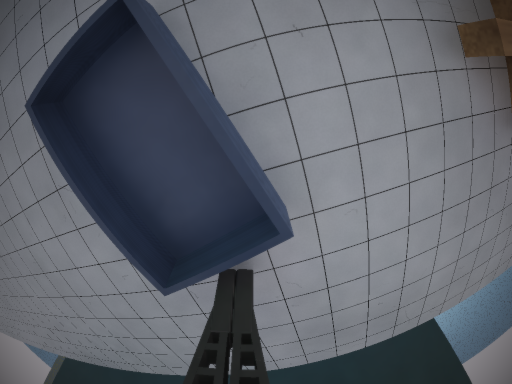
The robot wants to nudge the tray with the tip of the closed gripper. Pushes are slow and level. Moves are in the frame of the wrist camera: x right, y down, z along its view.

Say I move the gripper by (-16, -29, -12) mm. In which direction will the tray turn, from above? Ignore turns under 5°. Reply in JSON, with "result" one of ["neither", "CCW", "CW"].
{"result": "neither"}

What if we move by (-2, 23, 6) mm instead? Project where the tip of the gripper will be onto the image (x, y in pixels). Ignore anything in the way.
(235, 309)

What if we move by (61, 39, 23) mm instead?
(327, 314)

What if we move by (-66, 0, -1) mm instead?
(127, 270)

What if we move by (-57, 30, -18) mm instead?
(135, 330)
